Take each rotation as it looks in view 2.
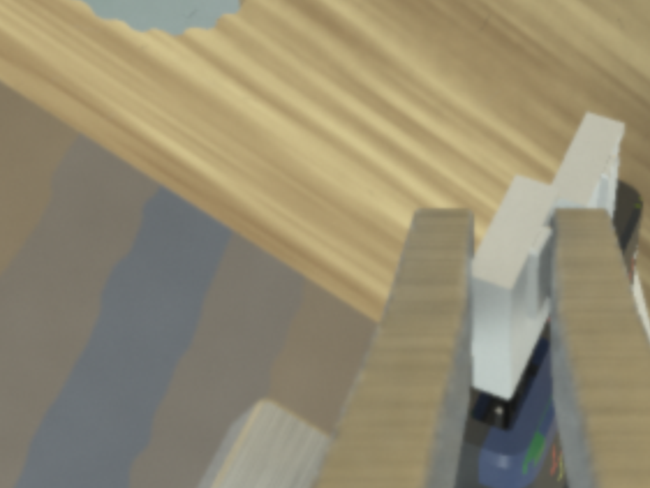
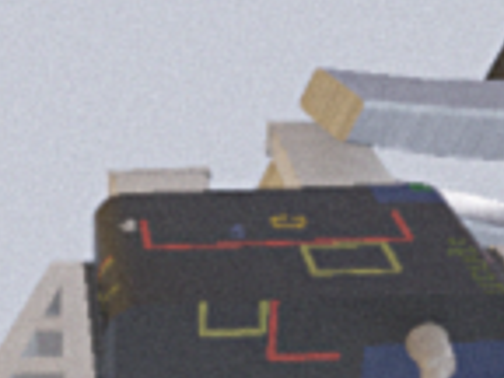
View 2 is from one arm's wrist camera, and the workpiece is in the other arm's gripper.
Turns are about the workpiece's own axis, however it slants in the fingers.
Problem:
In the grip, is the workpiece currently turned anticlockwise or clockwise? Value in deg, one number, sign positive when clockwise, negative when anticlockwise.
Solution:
-22
